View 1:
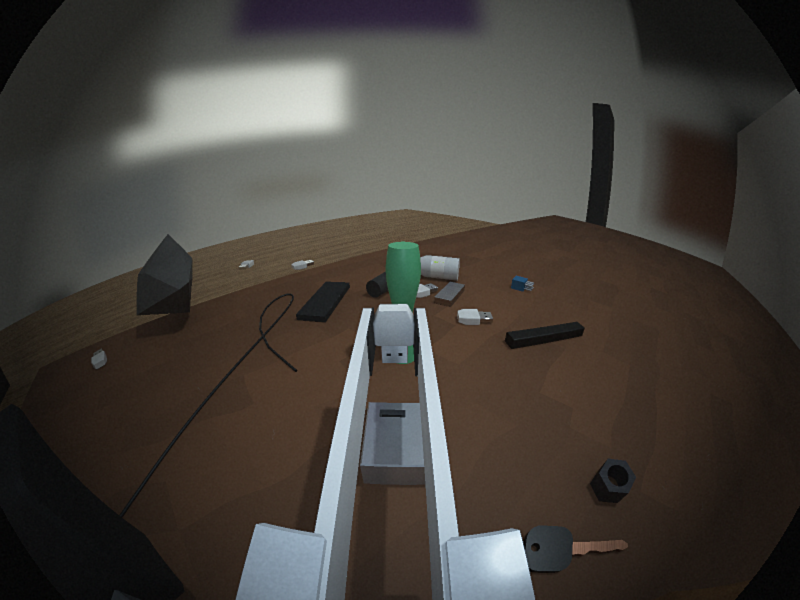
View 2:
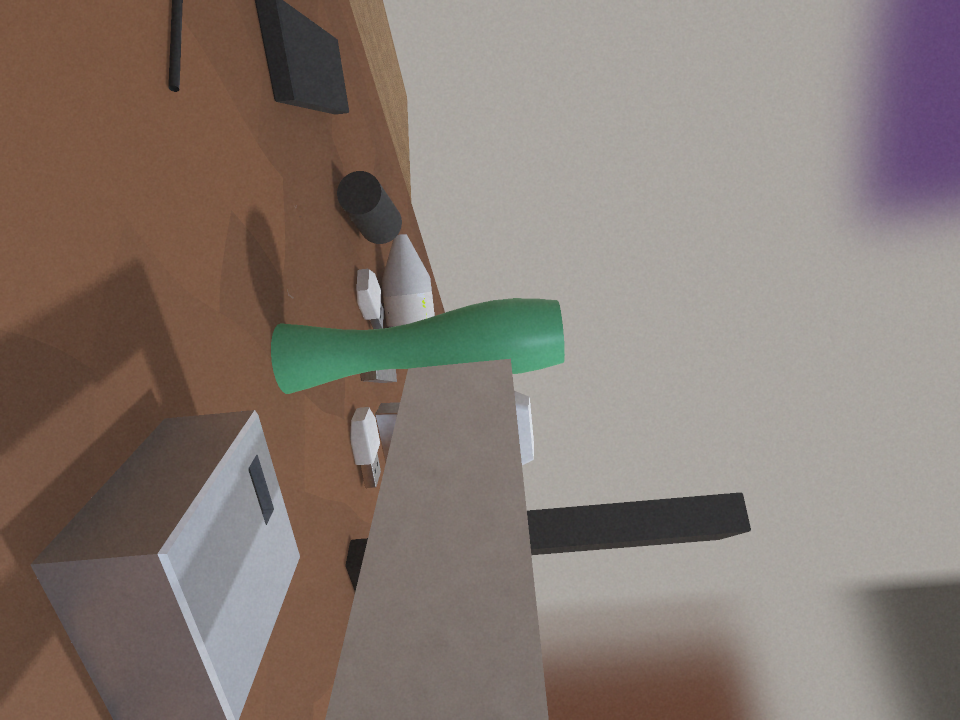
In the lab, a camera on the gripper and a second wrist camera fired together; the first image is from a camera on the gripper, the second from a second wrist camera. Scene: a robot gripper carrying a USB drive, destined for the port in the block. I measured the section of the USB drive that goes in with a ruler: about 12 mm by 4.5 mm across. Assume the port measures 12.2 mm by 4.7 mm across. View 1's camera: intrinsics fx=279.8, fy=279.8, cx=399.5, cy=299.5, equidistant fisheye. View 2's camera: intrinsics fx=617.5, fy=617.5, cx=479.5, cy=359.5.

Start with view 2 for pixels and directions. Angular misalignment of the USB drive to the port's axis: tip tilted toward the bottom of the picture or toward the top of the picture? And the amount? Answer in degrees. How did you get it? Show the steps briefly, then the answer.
Tip at (382, 434)
20 mm back along its center line: (481, 430)
If it were straight, that would be at (481, 425)
The difference has a component of 5.5 px toward the bottom of the picture
At about 5.09 px/mm, that's 5.5 / 5.09 = 1.1 mm
Its back end leans asin(1.1 / 20) = 3° that way, so its tip points toward the top of the picture
So: up, 3 degrees

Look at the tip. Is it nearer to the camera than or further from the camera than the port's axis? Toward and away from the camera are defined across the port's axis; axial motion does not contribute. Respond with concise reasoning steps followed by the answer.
View 2: tip at (382, 434), port at (261, 489)
View 1: tip at (394, 360), port at (392, 413)
Let g be the gap along the axis, d the offset away from view 2's camera, and s the offset downward in view 2
s ≈ -8.3 mm
In view 2 it looks 23.1 mm out along the axis: 0.92 g + 0.39 d + 0.01 s = 23.1
In view 1 it looks 1.8 mm across the axis (right is positive): 0.58 d + 0.81 s = 1.8
Solving: g = 19.0 mm, d = 14.7 mm
So: further

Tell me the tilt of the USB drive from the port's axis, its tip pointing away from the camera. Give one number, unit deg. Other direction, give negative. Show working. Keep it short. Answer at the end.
If it were straight, the USB drive would be seen about 78° from end-on
It's seen about 72° from end-on
Its back end leans 78 - 72 = 6° nearer to the camera, so its tip points further from the camera
So: 6
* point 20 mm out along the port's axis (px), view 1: (391, 382)
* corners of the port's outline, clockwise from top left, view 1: (379, 409), (405, 409), (405, 417), (378, 416)
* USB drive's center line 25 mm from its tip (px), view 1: (393, 317)
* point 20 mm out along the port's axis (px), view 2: (373, 480)
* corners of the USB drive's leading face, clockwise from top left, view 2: (380, 402), (390, 452), (385, 465), (374, 414)
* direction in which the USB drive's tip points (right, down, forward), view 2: [-0.99, 0.06, 0.15]
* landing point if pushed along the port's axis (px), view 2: (289, 442)
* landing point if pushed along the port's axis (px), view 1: (395, 389)
